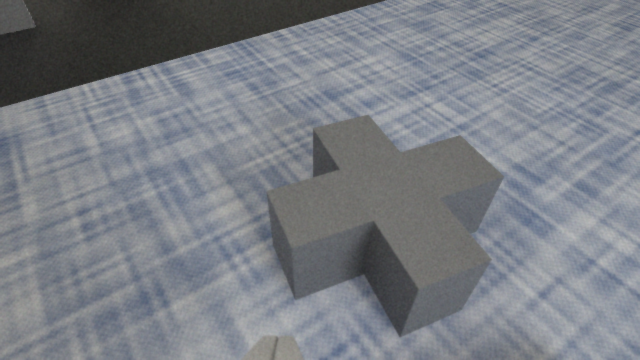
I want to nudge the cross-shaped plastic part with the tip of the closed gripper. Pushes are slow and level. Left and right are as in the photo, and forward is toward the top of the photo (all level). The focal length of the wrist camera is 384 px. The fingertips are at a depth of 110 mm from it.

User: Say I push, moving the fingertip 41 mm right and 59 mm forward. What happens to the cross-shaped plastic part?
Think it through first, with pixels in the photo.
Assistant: The push goes from (278, 341) to (393, 191).
In the photo, it goes mostly up.
The center of mass is at (382, 213). Projected to the push's height, it's at (384, 202).
The push's line passes through the center of mass.
Pushing up, through the center of mass, slides it with almost no turn.
Answer: It slides along with almost no turn.

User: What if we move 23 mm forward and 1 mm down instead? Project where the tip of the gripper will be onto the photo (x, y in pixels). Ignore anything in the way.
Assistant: (283, 273)

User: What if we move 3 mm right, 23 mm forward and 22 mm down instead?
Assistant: (296, 303)
